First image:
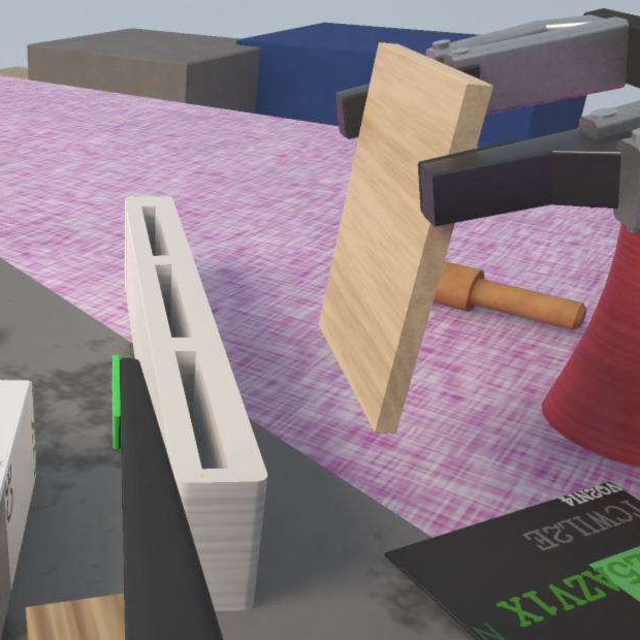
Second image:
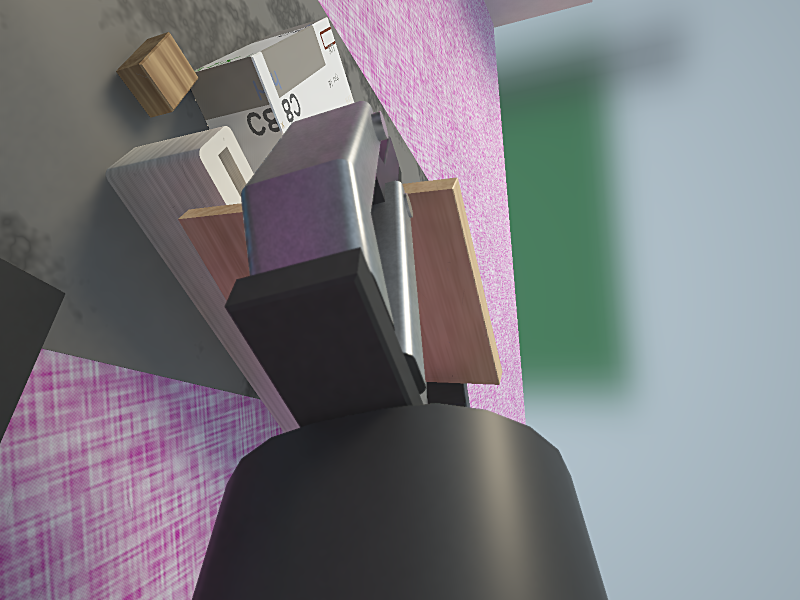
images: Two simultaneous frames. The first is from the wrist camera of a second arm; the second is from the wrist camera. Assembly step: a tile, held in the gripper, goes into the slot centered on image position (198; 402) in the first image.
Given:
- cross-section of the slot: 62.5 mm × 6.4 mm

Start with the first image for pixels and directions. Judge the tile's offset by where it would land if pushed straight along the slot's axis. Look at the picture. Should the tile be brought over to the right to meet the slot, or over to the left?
left
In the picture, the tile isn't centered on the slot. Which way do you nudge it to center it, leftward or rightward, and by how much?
Leftward, 39.0 mm
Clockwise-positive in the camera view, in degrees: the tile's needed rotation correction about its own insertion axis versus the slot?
-2°
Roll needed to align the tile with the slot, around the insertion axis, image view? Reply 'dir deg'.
ccw 2
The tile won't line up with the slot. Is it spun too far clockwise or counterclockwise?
It's spun 2° too far clockwise.
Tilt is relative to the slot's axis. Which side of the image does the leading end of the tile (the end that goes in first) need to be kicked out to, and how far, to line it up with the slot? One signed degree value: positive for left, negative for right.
-4°
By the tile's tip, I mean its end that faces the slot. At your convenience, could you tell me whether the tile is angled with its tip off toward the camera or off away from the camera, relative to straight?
Toward
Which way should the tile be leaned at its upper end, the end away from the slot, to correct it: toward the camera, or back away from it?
Toward the camera
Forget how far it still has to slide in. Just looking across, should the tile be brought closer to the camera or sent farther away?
closer
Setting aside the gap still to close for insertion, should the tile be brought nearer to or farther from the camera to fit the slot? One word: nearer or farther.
nearer
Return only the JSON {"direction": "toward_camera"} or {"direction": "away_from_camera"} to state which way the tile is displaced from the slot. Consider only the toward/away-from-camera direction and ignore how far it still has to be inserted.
{"direction": "away_from_camera"}
